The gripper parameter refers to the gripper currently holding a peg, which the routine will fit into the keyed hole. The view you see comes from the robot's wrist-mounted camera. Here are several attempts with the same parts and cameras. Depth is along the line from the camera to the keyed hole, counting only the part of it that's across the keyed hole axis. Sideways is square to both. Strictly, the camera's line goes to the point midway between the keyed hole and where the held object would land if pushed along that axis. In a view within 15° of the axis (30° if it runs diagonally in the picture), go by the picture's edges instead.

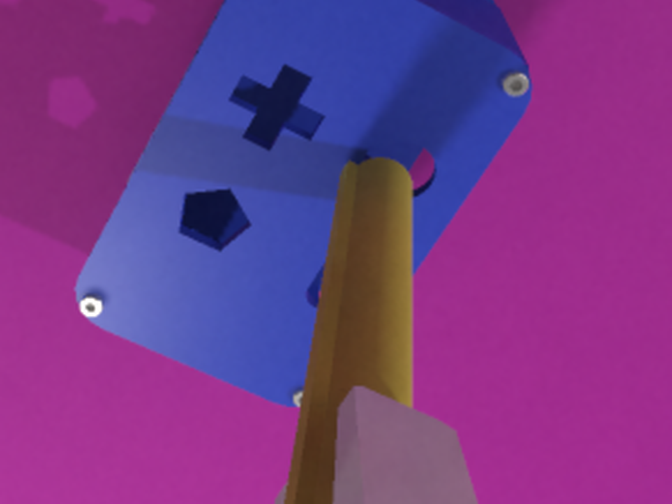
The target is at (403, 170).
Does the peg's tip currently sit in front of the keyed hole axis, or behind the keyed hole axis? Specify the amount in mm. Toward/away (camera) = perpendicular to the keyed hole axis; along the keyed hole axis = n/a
1.8 mm behind
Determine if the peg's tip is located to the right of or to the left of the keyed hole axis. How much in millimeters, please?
5.0 mm left

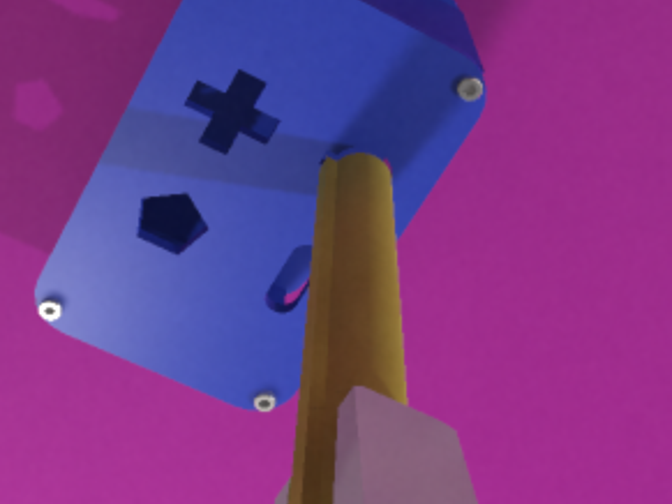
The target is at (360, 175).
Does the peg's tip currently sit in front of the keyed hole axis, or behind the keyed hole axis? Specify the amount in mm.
0.0 mm
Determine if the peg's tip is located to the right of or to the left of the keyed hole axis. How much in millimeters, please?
0.0 mm

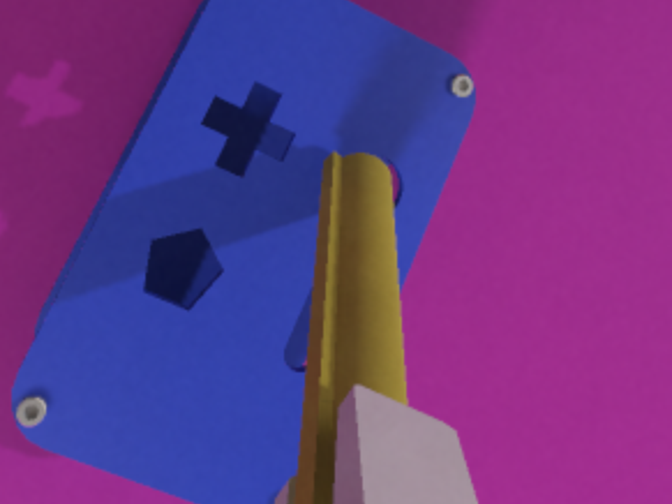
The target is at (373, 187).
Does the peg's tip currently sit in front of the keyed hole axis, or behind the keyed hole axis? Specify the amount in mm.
5.0 mm in front
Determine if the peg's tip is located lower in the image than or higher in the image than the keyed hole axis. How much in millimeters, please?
0.4 mm higher

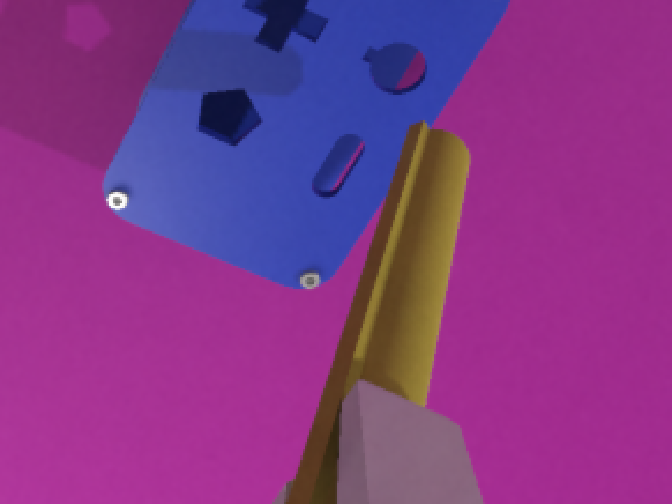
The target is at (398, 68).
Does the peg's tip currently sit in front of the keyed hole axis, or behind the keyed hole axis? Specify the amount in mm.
6.2 mm behind
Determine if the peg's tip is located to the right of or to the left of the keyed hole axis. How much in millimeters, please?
4.0 mm right

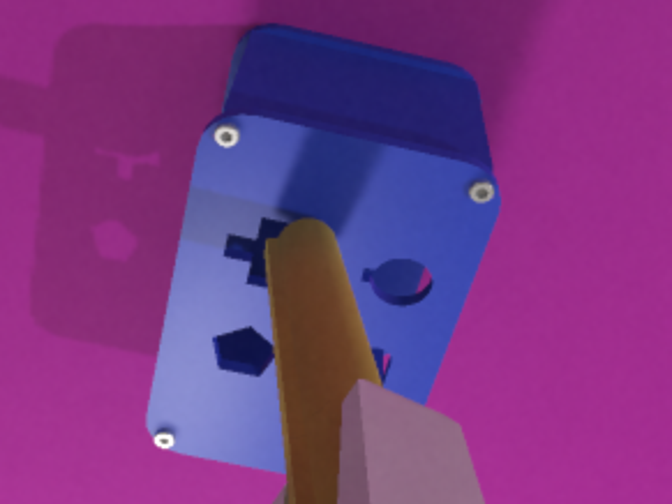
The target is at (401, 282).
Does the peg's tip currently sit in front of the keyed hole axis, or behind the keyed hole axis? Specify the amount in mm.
10.8 mm in front
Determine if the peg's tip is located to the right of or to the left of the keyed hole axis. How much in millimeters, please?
21.0 mm left

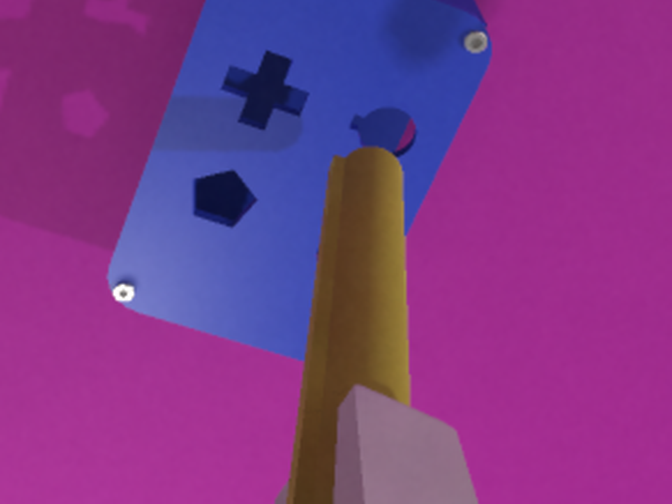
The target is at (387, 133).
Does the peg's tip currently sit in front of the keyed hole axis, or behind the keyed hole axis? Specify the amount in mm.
1.8 mm in front
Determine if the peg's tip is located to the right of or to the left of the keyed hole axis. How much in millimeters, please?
4.5 mm left

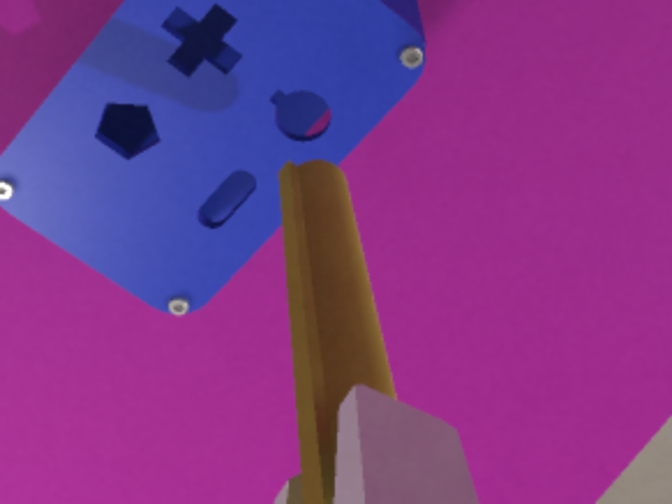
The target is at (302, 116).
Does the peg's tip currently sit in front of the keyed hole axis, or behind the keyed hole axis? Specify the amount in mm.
2.1 mm behind
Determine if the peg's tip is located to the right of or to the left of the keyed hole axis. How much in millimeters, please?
4.7 mm right

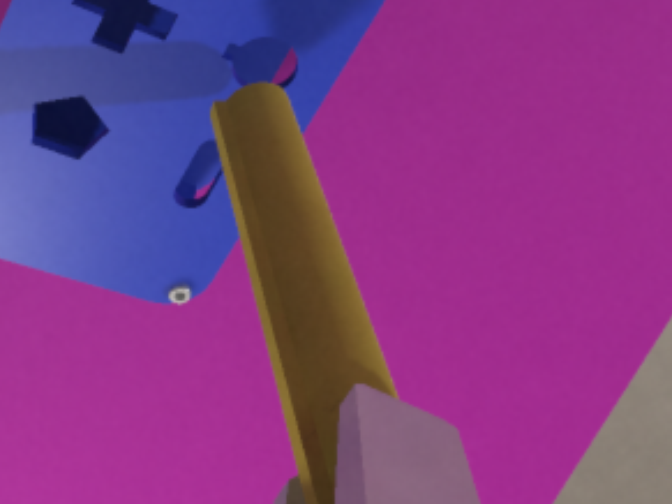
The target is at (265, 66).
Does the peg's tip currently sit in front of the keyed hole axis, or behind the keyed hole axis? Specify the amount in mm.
2.1 mm behind
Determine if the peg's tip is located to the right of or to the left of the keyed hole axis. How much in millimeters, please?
2.3 mm left
